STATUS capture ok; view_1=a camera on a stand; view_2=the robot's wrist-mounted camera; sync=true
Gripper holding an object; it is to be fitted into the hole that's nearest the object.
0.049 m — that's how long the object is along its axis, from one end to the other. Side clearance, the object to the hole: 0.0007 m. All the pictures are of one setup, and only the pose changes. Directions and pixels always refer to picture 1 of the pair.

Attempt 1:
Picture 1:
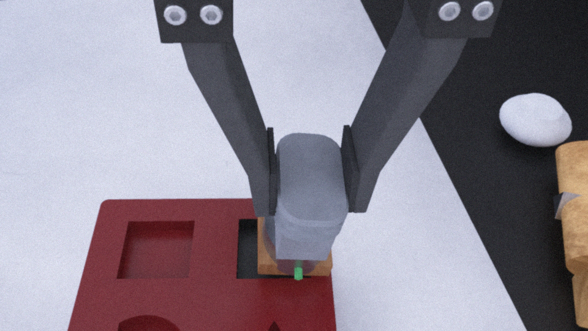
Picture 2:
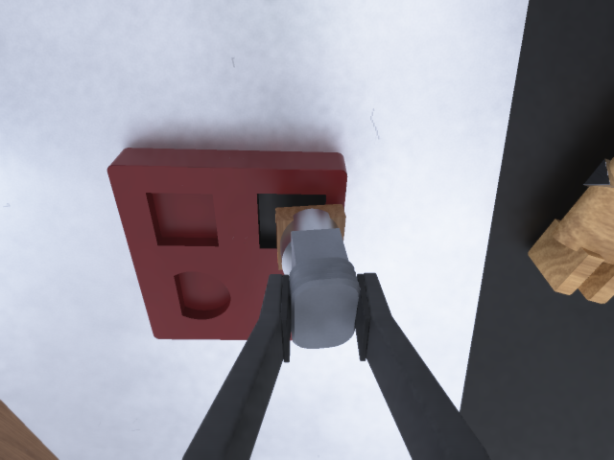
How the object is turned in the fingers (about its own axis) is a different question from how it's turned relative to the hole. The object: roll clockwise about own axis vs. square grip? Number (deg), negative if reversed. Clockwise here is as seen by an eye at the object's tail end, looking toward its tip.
2

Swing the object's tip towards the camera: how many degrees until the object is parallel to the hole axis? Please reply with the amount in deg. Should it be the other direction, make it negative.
5

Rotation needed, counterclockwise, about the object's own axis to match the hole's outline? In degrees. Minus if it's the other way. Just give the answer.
-1

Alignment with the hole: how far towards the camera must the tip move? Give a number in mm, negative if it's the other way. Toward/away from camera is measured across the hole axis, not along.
-1

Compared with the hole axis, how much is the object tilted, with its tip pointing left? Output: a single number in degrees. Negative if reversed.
7

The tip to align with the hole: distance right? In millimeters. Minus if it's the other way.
-8
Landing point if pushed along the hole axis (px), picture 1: (291, 249)
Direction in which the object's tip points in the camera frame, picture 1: [-0.15, 0.60, 0.78]

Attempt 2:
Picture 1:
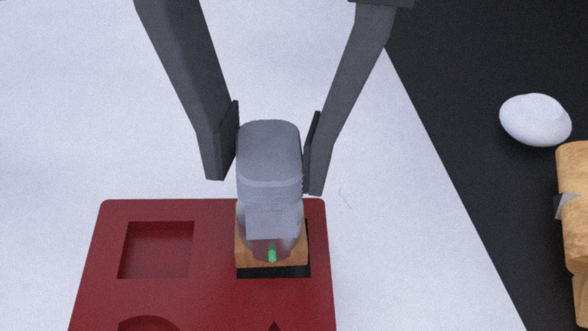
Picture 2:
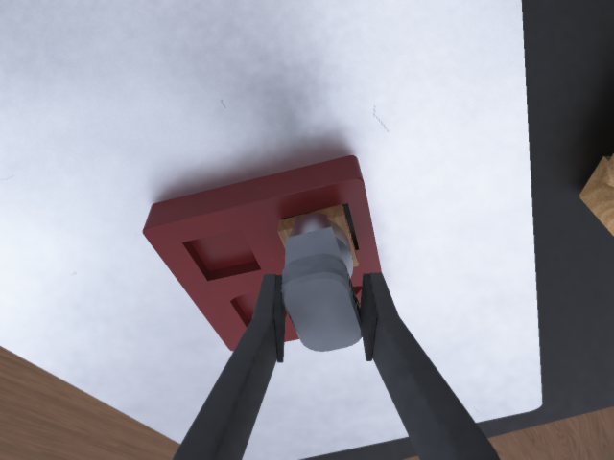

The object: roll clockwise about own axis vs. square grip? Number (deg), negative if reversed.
-16

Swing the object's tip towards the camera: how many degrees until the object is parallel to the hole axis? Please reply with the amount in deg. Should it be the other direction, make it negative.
-8

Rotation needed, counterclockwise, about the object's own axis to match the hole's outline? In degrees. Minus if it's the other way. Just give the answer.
-2

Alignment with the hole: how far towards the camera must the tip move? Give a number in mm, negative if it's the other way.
1

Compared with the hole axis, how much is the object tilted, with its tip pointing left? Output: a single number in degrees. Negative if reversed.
0

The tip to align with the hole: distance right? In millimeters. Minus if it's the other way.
1
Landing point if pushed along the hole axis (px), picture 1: (270, 244)
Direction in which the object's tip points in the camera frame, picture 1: [-0.02, 0.77, 0.63]
